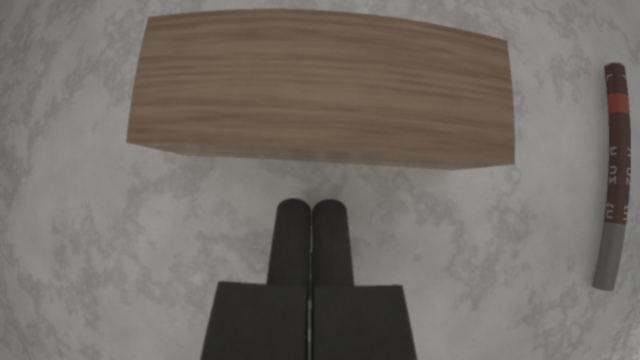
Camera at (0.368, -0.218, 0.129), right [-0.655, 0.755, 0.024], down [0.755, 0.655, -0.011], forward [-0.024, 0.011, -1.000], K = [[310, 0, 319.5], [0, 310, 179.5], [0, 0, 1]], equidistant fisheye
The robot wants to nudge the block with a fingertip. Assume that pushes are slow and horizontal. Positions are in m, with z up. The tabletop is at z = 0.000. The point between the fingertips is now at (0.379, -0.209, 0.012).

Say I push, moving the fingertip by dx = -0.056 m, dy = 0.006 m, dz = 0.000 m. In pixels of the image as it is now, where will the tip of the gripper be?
(413, 122)

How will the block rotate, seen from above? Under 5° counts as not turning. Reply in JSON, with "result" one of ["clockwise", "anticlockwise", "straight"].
{"result": "anticlockwise"}

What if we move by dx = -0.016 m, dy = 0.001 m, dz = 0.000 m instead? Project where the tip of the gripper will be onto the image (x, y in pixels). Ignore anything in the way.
(340, 190)

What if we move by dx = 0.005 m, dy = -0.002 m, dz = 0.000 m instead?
(299, 226)
